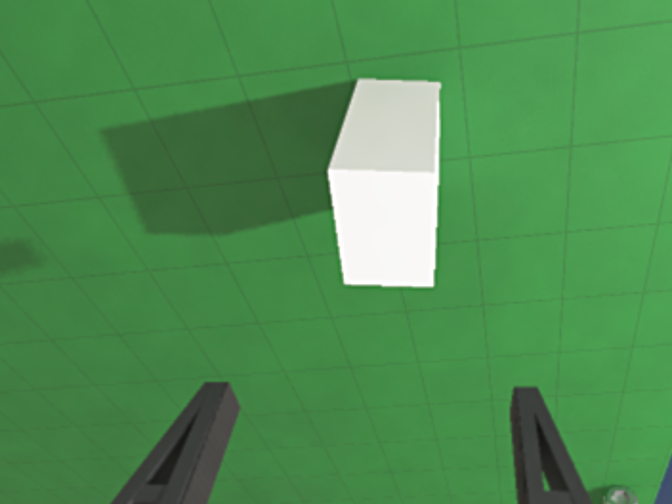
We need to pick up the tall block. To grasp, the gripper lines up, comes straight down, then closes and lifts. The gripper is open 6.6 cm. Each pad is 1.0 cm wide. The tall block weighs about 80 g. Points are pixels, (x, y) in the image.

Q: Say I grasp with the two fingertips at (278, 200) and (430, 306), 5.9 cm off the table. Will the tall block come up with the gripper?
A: No.
